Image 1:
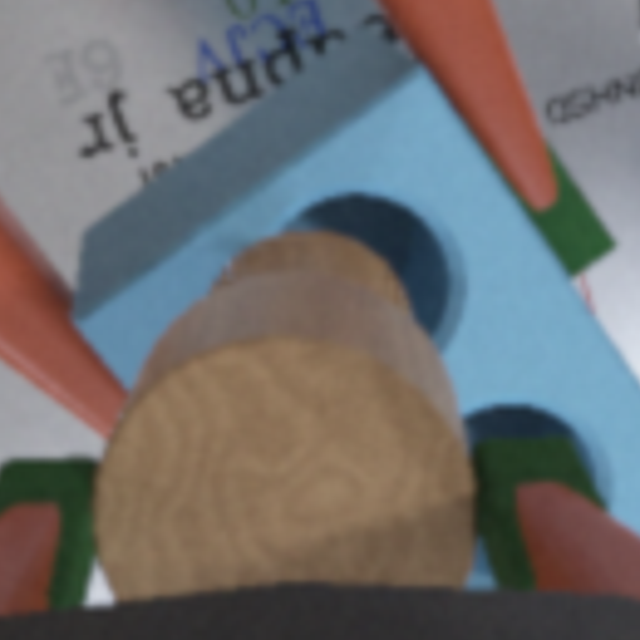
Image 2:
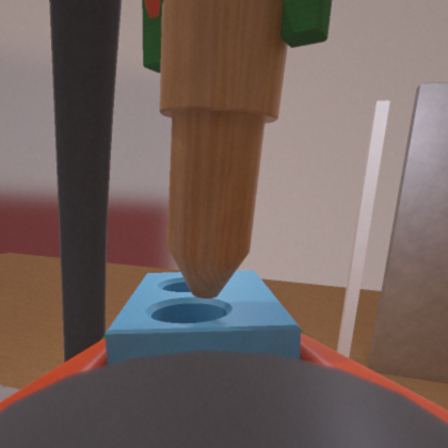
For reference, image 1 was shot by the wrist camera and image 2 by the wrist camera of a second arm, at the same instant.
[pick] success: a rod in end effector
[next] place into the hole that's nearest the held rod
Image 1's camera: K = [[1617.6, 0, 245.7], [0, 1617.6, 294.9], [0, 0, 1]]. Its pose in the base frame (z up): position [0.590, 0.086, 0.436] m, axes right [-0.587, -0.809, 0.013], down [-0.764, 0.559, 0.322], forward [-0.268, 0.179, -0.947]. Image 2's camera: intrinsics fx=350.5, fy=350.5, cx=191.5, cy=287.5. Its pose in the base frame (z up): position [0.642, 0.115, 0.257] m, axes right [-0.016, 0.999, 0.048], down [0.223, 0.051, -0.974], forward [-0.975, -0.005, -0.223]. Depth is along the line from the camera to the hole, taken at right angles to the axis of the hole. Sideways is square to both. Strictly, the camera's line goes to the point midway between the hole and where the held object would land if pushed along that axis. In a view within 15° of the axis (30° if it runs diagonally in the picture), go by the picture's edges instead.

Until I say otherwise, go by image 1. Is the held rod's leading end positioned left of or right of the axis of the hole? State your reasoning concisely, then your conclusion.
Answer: Tip at [309, 304], hole at [356, 291]
Gap along the axis ≈ 6.6 mm
Pushed straight in, it lands at [304, 291]
Its miss has a component of 47.2 px left
Scale that way ≈ 7.16 px/mm
Offset = 47.2 / 7.16 = 6.6 mm
Answer: Left
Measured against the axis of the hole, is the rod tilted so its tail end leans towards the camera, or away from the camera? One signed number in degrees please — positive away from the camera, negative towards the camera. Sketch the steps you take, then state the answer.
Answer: Tip at [309, 304]
50 mm back along its center line: [296, 417]
If it were straight, that would be at [360, 428]
The difference has a component of 35.1 px towards the camera
At about 8.88 px/mm, that's 35.1 / 8.88 = 4.0 mm
Its tail end leans asin(4.0 / 50) = 5° that way, so its tip points away from the camera
Answer: -5
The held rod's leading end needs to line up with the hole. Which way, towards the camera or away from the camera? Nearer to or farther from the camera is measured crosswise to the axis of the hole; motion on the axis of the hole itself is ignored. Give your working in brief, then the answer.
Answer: Image 1: tip at [309, 304], hole at [356, 291]
Image 2: tip at [204, 293], hole at [188, 308]
Let g be the gap along the axis, d the offset away from image 1's camera, and s the offset to the right in image 1
s ≈ -6.6 mm
In image 1 it looks -1.4 mm out along the axis: 0.29 g + 0.96 d + 0.05 s = -1.4
In image 2 it looks 4.9 mm out along the axis: 0.95 g + 0.29 d + 0.07 s = 4.9
Solving: g = 6.6 mm, d = -3.1 mm
Answer: Away
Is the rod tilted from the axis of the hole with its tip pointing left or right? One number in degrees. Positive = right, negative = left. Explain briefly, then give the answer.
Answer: Tip at [309, 304]
50 mm back along its center line: [296, 417]
If it were straight, that would be at [360, 428]
The difference has a component of 53.6 px left
At about 9.44 px/mm, that's 53.6 / 9.44 = 5.7 mm
Its tail end leans asin(5.7 / 50) = 7° that way, so its tip points right
Answer: 7
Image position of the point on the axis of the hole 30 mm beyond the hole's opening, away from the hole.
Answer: [389, 354]
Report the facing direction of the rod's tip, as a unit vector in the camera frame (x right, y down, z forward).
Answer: [0.07, -0.24, 0.97]
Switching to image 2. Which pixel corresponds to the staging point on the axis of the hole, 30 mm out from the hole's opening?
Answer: [185, 224]
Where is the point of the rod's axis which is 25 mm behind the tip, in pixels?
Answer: [210, 220]
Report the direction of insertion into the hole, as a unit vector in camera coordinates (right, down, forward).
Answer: [0.04, 0.97, 0.24]
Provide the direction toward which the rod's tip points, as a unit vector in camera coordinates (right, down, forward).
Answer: [-0.06, 0.94, 0.34]
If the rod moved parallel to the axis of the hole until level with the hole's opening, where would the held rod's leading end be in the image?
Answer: [205, 311]
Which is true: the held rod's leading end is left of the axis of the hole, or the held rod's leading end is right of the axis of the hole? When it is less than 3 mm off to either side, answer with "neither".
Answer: Right
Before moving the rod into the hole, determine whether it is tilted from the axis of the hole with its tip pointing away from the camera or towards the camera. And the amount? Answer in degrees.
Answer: 6° away
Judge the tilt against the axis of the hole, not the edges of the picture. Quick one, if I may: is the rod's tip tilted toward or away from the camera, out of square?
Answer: Away
